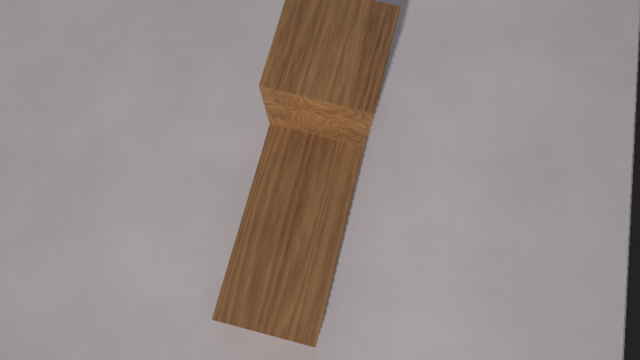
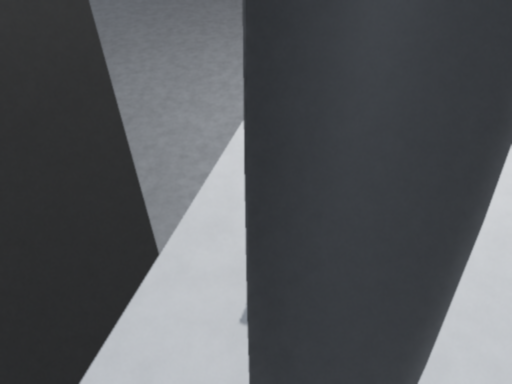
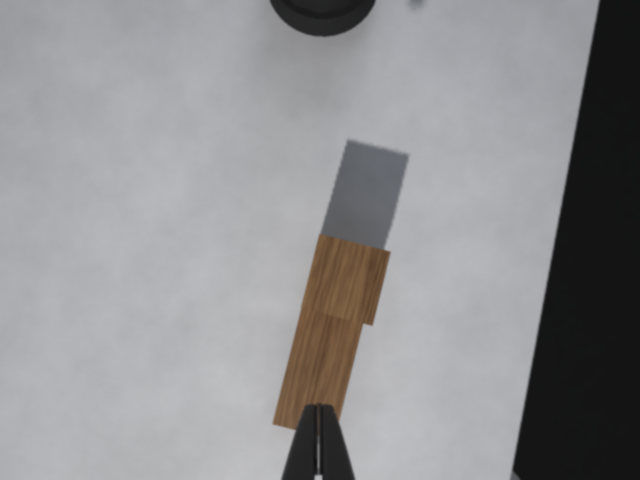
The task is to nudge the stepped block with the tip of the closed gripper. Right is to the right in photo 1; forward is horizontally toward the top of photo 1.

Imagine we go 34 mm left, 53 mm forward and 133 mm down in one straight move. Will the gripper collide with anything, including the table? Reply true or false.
false
